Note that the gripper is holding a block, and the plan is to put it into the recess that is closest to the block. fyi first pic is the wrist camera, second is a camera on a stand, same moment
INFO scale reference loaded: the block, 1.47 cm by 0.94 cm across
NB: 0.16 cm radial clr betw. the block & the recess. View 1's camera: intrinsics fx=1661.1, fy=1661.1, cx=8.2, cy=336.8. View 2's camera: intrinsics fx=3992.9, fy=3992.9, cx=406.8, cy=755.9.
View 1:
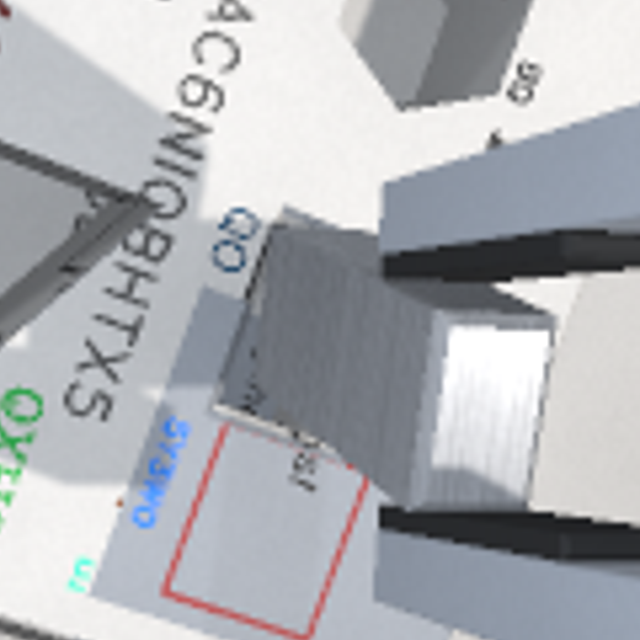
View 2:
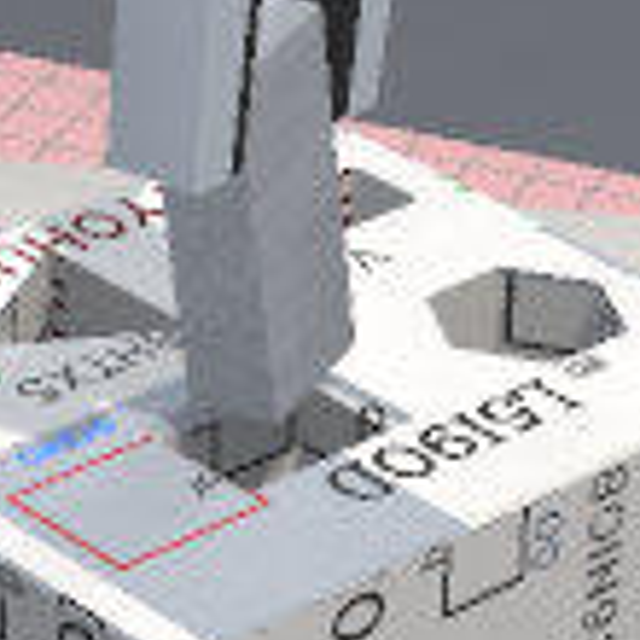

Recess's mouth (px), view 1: (315, 337)
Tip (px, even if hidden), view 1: (307, 305)
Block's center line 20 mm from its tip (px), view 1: (392, 358)
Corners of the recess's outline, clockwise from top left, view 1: (290, 224), (406, 270), (340, 448), (223, 405)
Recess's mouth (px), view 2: (276, 423)
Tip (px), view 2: (274, 381)
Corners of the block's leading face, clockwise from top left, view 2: (273, 337), (342, 353), (274, 427), (204, 409)
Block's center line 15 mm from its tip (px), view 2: (258, 244)
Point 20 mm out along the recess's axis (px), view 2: (280, 228)
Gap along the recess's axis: 2.3 mm
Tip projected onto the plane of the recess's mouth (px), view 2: (274, 402)
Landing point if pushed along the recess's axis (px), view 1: (297, 303)
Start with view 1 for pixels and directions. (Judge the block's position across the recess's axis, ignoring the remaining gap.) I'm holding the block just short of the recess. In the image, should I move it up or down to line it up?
down
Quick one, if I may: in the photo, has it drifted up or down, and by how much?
Up, 2.7 mm
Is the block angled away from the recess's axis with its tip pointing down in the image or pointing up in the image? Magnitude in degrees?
Up, 8.0°
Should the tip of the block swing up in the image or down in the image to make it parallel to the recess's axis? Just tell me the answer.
Down
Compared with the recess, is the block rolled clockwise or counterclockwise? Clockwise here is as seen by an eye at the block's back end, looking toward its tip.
Counterclockwise
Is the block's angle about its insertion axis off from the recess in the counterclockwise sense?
Yes.
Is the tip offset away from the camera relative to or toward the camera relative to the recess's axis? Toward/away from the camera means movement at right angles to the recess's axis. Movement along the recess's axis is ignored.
Toward
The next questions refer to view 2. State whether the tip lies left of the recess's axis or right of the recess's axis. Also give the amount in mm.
Left, 0.3 mm
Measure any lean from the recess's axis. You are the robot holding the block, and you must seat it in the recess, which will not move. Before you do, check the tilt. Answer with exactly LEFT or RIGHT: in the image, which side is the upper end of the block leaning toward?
LEFT
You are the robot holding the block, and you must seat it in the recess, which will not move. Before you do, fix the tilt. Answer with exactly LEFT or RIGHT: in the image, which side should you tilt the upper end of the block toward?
RIGHT
